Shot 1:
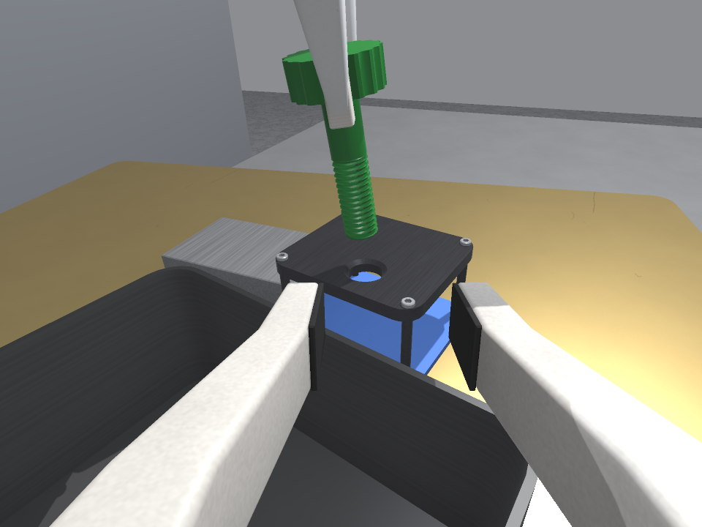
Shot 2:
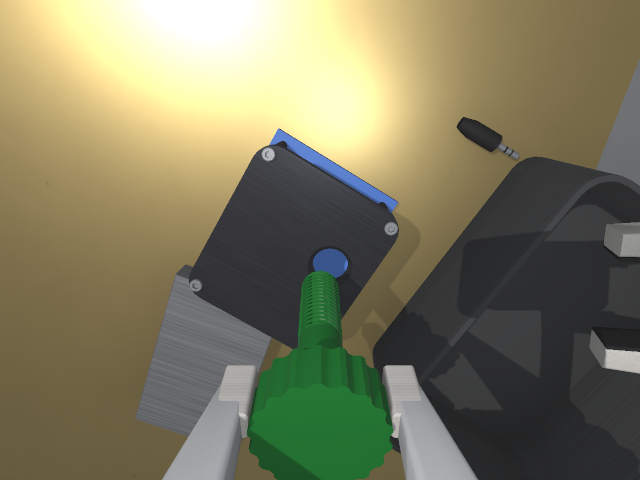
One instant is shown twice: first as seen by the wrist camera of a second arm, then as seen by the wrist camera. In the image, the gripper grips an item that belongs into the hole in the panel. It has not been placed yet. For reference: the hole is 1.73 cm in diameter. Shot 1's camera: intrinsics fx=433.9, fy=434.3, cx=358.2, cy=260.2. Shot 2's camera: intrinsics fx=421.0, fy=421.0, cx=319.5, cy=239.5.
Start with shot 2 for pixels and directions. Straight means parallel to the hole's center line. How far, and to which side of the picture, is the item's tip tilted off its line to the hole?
3° to the left
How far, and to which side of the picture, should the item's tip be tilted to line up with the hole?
3° to the right
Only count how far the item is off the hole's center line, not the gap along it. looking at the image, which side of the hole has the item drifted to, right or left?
left
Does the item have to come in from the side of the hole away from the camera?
Yes
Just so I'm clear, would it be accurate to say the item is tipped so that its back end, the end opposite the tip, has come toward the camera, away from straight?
No
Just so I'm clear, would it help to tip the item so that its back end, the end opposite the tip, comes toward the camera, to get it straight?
Yes
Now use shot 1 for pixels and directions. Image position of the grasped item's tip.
(361,232)
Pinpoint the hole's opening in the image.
(365,269)
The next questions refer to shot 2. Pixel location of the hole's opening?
(330,267)
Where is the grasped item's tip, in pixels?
(320,286)
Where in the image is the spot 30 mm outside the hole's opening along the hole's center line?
(328,293)
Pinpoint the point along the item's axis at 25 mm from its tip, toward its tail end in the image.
(320,319)
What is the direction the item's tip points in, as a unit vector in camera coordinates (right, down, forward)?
[0.00, -0.41, 0.91]
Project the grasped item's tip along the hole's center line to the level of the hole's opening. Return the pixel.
(322,270)
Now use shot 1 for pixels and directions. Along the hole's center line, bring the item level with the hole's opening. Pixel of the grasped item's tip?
(362,265)
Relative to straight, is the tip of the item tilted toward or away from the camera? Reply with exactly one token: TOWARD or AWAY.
AWAY
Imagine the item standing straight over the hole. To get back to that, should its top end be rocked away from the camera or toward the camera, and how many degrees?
Away from the camera, 2 degrees.
